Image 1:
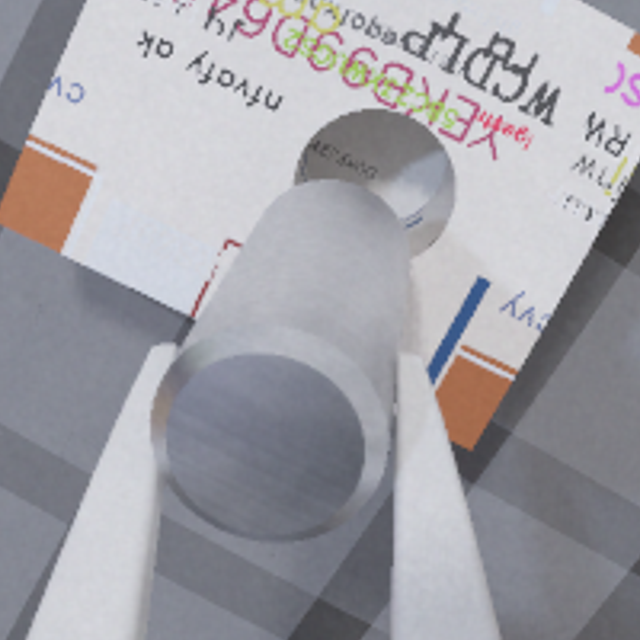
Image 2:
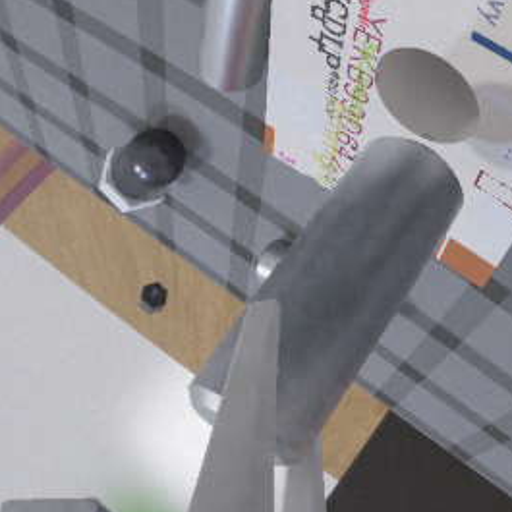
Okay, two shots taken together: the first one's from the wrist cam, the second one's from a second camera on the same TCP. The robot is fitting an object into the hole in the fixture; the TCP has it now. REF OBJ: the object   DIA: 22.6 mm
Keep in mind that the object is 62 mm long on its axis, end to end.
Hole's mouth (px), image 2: [425, 97]
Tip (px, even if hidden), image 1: [331, 254]
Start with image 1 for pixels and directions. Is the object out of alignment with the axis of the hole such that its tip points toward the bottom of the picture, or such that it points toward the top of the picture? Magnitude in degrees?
1° up
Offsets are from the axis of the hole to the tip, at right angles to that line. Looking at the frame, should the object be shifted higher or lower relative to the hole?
Higher
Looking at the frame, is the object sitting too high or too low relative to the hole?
Too low
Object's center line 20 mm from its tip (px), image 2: [366, 246]
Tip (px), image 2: [416, 172]
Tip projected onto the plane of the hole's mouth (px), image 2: [455, 124]
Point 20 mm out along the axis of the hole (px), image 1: [373, 219]
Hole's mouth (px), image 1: [374, 189]
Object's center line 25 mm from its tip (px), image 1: [310, 312]
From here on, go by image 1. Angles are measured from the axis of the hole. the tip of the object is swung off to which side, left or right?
right
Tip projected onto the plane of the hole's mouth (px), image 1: [335, 226]
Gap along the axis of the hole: 16.4 mm
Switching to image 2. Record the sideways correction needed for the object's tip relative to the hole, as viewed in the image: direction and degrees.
Right, 3°
